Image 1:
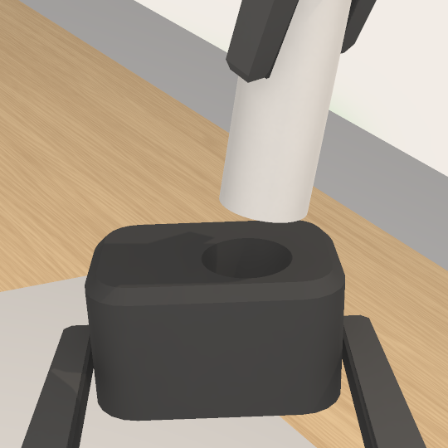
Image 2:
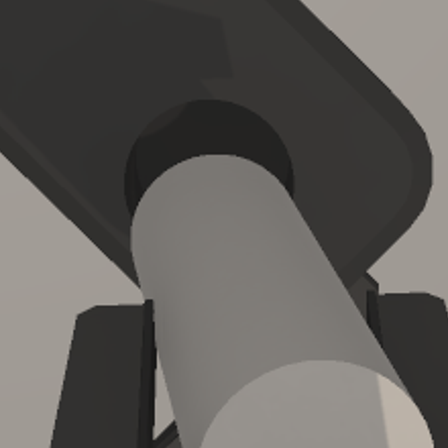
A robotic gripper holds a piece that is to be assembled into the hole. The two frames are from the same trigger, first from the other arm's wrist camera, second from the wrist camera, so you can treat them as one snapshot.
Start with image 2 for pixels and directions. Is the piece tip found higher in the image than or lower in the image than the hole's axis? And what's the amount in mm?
Lower, 3.3 mm

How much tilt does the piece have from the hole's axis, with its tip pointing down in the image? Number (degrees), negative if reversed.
-7

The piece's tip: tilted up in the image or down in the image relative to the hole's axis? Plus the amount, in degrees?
Up, 7°

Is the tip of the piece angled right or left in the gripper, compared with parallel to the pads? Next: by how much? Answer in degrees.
Left, 7°

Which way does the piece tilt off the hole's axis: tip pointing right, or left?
Left

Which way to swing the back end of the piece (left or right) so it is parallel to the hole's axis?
Left

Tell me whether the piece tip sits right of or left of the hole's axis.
Right

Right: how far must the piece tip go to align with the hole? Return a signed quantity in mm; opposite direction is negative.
-0.7
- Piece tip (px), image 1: (263, 204)
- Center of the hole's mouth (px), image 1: (246, 257)
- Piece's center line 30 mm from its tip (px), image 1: (296, 20)
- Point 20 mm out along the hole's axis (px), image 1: (244, 146)
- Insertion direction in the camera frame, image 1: [0.03, 0.91, 0.42]
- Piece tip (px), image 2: (215, 236)
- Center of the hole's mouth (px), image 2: (209, 184)
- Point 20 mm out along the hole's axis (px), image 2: (204, 215)
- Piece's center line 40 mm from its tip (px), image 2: (283, 397)
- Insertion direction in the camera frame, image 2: [0.00, -0.10, 1.00]
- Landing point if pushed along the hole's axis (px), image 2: (217, 218)
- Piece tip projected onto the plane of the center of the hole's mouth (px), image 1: (263, 261)

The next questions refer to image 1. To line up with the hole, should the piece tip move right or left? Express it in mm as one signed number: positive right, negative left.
-2.9

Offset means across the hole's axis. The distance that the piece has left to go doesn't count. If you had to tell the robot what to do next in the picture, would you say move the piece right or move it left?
I'd say move it left.
